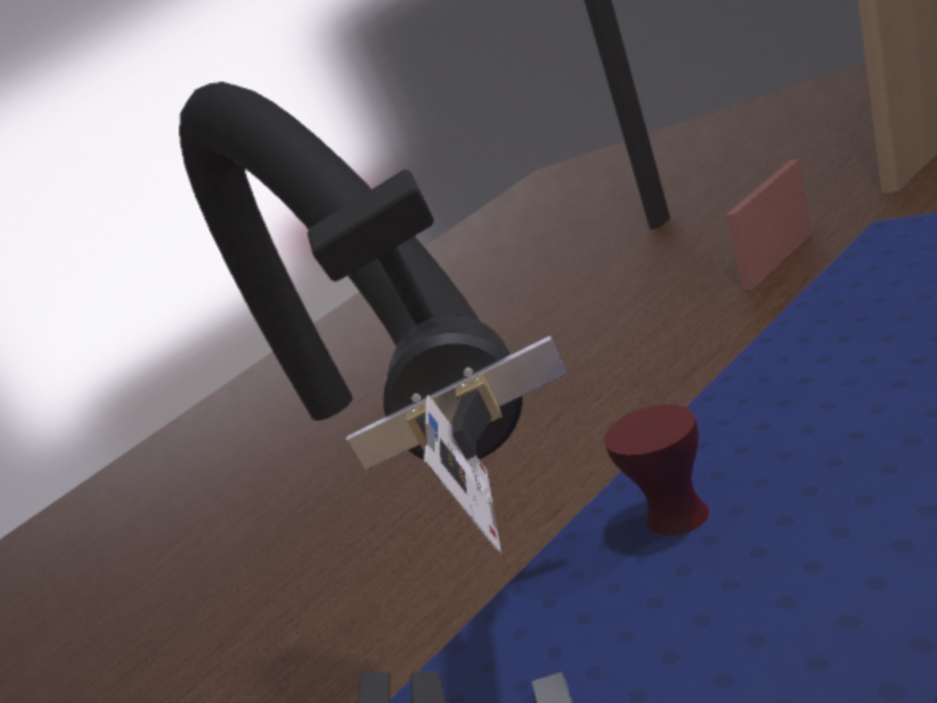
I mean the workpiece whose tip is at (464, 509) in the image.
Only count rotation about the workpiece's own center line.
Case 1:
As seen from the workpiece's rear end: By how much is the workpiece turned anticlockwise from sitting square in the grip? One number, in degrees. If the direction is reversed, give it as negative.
-9
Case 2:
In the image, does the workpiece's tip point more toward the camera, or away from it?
toward
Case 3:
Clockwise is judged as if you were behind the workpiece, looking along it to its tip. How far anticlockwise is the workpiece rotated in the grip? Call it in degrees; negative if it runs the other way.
-9
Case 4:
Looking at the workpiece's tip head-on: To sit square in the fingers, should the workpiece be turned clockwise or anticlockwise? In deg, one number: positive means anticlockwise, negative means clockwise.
-9
